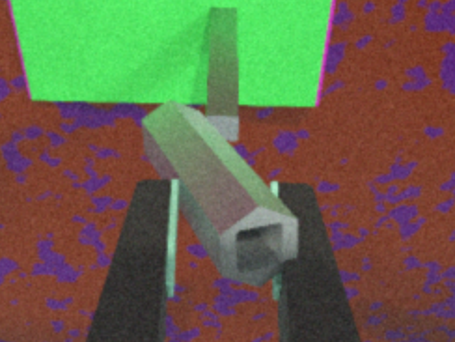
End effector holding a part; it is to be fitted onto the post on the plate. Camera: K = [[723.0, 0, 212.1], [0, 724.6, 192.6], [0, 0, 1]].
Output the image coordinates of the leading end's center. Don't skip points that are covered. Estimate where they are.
(171, 131)

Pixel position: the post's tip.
(222, 128)

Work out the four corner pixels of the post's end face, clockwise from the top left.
(206, 115), (239, 116), (237, 140), (205, 140)

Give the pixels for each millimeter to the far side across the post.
3.8

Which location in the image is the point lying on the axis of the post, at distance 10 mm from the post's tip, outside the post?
(221, 164)

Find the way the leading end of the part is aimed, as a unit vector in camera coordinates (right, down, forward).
[-0.31, -0.42, 0.85]

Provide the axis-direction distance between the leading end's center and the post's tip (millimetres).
3.4

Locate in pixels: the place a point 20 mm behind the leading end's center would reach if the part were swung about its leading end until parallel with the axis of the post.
(165, 210)

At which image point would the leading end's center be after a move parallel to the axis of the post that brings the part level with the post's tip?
(172, 119)

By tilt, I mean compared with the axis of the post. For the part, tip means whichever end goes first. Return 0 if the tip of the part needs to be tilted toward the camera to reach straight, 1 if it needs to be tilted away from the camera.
0

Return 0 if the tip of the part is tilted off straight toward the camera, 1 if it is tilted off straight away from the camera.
1

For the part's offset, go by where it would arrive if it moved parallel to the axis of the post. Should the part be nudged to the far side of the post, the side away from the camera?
Yes

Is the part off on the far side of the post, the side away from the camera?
No

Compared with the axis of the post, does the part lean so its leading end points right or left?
Left

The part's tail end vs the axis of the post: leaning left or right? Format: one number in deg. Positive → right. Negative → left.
+18
